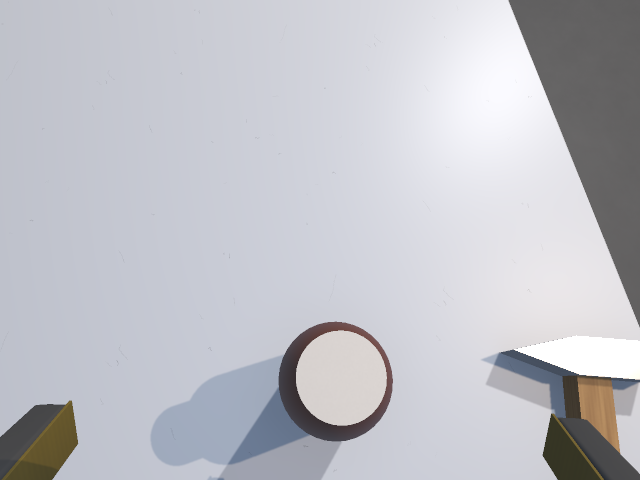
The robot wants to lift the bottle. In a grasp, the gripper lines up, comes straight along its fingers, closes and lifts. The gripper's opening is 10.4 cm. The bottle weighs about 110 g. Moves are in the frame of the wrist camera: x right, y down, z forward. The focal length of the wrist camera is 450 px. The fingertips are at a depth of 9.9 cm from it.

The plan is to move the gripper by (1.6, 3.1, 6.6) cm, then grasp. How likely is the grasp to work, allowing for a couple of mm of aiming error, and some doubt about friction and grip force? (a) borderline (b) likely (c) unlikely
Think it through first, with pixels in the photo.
Open fingertips: (216, 434) and (499, 441)
Their height above the table: 8.4 cm
Way in: clear.
The fingers overlap it by 0.4 cm from their tips.
They only catch its edge, so the first finger pushes it aside.
Answer: c

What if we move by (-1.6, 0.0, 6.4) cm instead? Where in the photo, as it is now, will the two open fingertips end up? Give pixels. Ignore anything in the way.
(126, 350) and (414, 358)

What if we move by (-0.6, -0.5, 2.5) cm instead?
(102, 368) and (480, 378)
